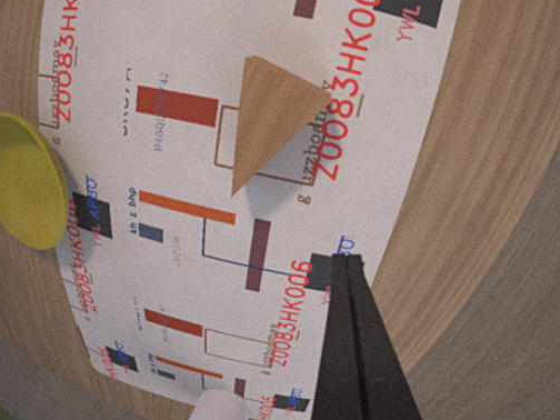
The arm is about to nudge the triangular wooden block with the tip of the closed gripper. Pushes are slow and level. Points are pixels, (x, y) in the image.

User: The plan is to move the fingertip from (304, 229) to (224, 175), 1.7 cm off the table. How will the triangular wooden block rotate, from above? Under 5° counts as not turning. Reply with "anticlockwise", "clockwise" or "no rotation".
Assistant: clockwise
